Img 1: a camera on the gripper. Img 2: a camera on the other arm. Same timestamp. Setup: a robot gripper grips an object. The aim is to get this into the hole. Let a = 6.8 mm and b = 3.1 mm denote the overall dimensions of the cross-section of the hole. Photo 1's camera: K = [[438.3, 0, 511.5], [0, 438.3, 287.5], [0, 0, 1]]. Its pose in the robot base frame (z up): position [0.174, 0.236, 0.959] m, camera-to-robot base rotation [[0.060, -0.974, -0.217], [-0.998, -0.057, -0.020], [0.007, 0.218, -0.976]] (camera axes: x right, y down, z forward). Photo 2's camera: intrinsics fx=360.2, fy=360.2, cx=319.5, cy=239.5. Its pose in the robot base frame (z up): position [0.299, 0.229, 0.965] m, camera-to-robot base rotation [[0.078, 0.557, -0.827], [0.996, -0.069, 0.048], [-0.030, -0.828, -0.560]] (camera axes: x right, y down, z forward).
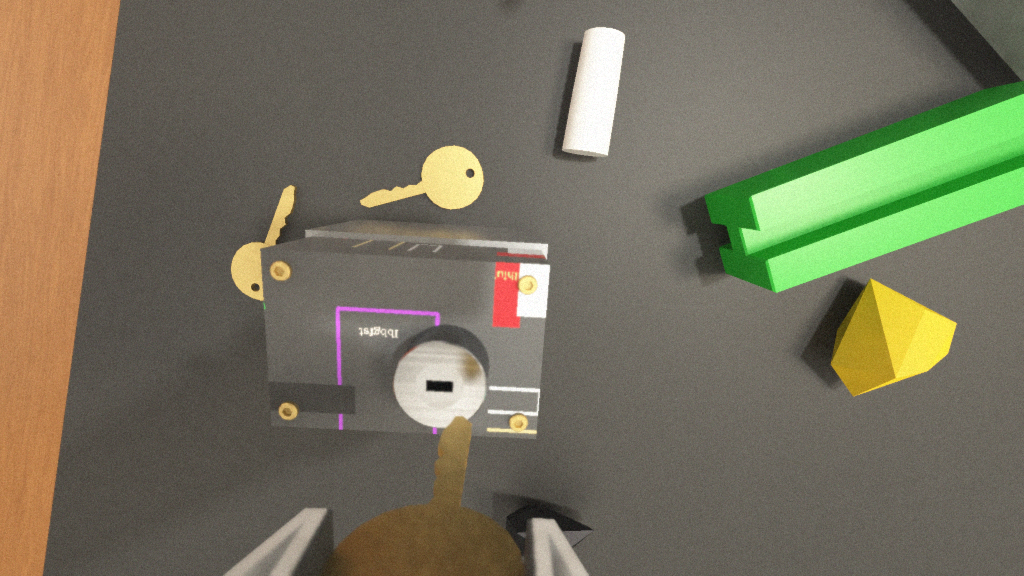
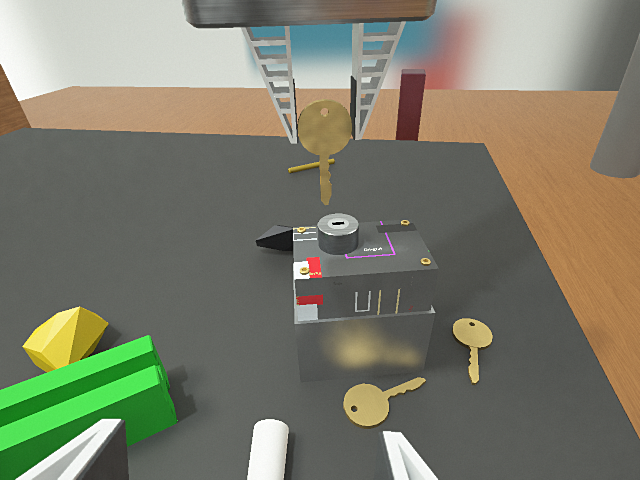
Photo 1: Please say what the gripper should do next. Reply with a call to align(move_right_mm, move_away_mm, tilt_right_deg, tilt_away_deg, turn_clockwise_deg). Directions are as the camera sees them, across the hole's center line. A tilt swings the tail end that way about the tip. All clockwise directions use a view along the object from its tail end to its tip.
align(-6.7, -1.1, 0, 0, 0)
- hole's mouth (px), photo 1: [439, 386]
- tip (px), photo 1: [459, 420]
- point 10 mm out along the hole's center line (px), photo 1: [432, 405]
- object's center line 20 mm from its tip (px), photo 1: [447, 477]
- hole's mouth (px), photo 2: [338, 223]
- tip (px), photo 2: [326, 204]
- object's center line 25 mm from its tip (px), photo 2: [325, 161]
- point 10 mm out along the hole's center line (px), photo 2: [338, 208]
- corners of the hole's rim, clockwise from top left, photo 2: [331, 222], [343, 221], [344, 224], [332, 225]
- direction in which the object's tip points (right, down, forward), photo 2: [0.03, 0.83, 0.56]
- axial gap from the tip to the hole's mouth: 11.5 mm
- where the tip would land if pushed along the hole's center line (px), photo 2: [326, 221]
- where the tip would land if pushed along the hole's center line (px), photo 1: [464, 397]
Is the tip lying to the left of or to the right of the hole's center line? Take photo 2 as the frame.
left
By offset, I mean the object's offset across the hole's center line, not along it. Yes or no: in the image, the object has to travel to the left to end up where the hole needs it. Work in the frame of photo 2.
No
